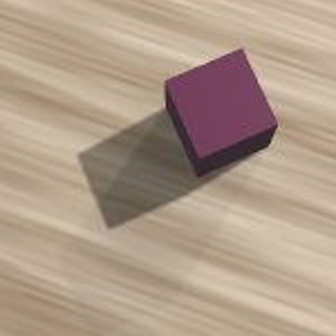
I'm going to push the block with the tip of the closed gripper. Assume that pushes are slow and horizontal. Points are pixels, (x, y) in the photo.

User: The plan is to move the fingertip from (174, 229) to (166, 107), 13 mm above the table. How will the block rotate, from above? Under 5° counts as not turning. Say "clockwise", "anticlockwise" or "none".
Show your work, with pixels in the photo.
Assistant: In the photo, it goes mostly up.
The center of mass is at (218, 115).
The push's line passes left of the center of mass.
Pushing up, left of the center of mass, turns it clockwise.
Answer: clockwise
